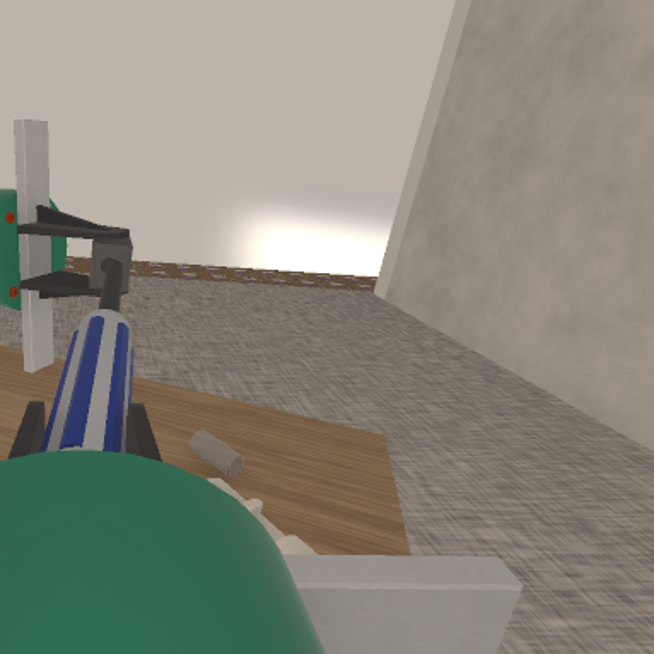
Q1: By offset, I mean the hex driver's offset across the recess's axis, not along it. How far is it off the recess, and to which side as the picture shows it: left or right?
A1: 2.8 mm to the right
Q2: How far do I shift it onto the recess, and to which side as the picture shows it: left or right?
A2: 2.8 mm to the left
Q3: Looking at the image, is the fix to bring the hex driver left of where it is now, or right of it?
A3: The fix is to bring it left.
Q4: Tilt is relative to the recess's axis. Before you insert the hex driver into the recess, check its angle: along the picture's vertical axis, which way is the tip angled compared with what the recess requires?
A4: Up
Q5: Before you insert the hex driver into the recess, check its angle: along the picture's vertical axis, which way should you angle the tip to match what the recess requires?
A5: Down
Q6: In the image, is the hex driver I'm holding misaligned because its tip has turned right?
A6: Yes
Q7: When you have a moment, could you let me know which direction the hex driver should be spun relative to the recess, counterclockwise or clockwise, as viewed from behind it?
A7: Clockwise
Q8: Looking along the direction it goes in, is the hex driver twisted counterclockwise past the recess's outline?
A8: Yes.
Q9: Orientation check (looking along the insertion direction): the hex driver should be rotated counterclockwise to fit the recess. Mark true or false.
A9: False
